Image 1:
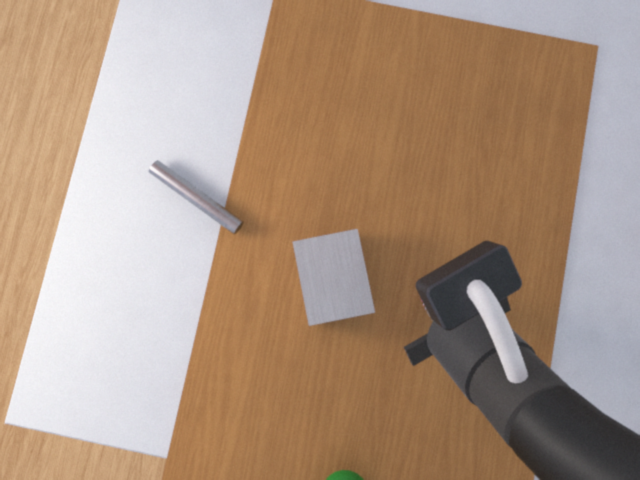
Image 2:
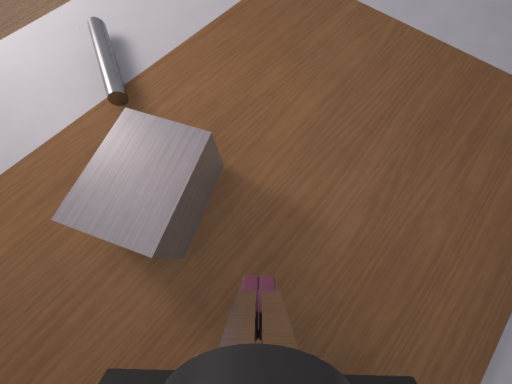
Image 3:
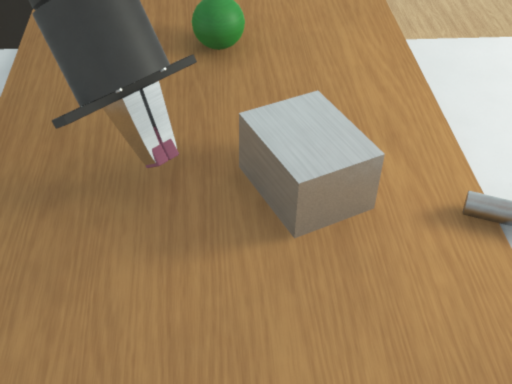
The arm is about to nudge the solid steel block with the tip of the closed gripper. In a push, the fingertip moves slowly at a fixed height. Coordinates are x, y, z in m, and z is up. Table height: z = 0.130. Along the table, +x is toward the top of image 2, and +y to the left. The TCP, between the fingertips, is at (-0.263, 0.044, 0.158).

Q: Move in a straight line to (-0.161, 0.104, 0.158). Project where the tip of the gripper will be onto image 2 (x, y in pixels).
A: (176, 137)

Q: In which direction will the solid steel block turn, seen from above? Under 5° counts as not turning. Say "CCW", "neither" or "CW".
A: CCW
